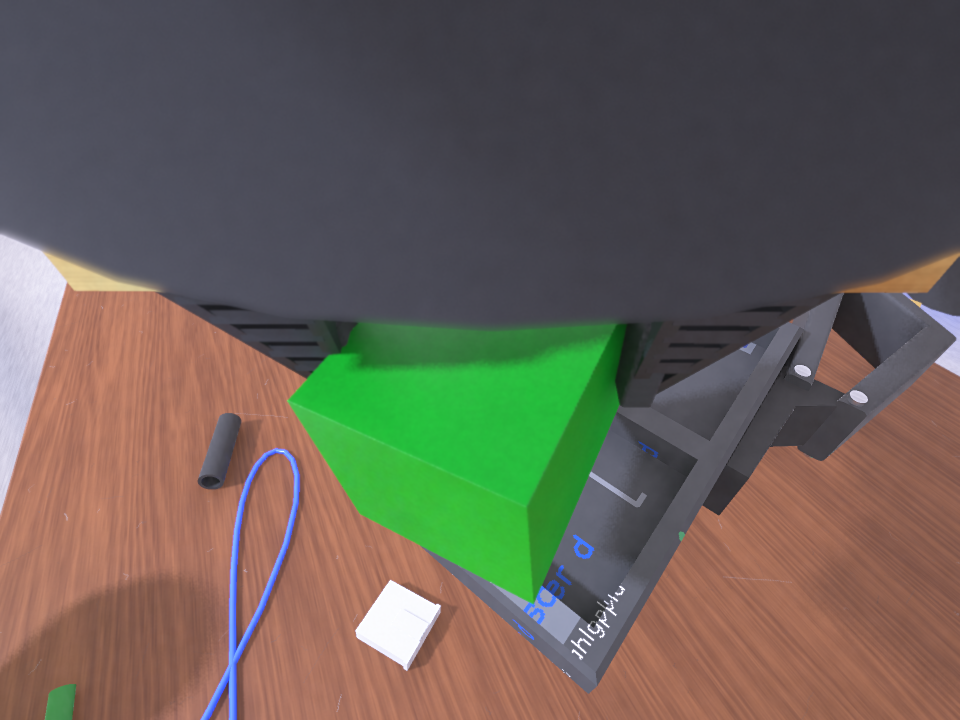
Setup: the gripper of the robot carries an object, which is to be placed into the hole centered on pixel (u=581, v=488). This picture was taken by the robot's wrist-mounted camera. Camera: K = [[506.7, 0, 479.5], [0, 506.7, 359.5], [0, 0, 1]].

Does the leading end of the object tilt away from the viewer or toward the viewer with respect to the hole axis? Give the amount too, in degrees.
2 degrees toward
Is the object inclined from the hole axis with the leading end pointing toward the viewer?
yes
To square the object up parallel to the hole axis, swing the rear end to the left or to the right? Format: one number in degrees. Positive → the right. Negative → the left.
+4
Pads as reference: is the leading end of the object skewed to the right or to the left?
right
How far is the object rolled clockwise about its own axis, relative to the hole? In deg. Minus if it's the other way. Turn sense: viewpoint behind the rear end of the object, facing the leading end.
-12
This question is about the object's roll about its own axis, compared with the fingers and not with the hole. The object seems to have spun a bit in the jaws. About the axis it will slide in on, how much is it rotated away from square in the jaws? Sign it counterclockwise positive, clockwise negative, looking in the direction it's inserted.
-27°
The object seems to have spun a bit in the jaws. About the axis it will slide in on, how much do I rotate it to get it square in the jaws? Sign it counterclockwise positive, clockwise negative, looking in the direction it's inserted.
27°
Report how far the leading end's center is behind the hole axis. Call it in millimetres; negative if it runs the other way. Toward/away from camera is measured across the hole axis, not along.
-9.2
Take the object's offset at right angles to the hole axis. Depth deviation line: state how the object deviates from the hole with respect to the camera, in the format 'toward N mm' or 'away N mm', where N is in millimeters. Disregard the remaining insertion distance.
toward 9.2 mm
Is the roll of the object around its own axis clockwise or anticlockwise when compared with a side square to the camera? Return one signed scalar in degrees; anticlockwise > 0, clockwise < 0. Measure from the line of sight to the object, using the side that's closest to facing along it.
-33
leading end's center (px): (501, 447)
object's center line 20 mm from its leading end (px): (493, 383)
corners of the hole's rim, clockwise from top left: (572, 385), (698, 459), (593, 628), (458, 518)
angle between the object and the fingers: 5 degrees
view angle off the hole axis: 26 degrees
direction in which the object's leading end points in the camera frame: [0.10, 0.66, 0.75]
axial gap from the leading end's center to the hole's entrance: 31.5 mm
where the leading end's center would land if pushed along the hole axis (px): (503, 511)
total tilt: 4 degrees
